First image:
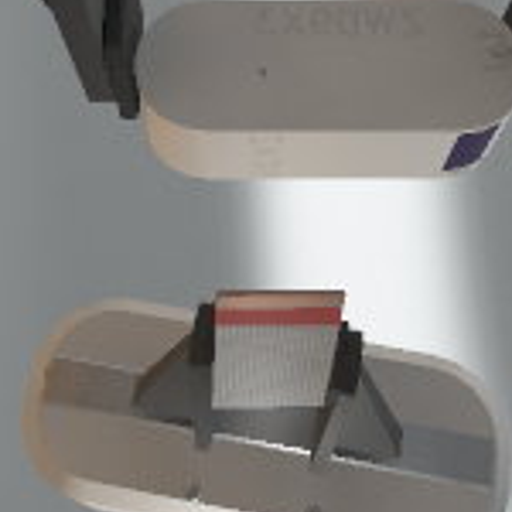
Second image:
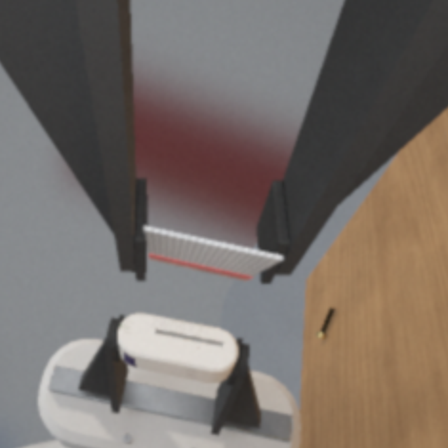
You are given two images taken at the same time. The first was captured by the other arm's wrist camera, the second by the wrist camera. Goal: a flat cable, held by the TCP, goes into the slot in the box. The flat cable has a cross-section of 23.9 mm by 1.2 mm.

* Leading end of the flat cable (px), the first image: (281, 293)
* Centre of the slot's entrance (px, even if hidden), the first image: (287, 104)
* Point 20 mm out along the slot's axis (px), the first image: (281, 161)
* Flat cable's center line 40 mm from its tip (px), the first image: (268, 402)
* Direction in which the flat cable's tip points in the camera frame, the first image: [0.04, -0.75, -0.66]
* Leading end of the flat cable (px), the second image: (198, 268)
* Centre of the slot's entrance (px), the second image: (189, 337)
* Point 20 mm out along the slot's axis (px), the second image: (193, 317)
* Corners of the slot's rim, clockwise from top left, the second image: (156, 328), (224, 342), (223, 347), (155, 333)
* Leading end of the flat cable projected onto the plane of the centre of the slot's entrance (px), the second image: (181, 355)
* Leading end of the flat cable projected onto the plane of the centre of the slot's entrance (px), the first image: (302, 157)
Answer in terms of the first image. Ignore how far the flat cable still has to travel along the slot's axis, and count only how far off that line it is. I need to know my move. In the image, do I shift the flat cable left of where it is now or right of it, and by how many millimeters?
Left of it, 2.7 mm
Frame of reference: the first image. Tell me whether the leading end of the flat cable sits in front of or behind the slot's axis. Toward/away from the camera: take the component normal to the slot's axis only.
In front
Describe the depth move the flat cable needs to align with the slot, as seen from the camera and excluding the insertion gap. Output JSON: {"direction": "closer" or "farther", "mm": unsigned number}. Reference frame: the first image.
{"direction": "farther", "mm": 6.8}
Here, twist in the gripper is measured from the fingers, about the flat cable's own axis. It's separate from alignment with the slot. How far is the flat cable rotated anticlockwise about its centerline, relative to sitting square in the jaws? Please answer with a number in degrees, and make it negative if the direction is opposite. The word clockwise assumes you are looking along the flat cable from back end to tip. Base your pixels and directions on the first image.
-12
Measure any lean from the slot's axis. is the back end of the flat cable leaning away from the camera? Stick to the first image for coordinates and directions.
no
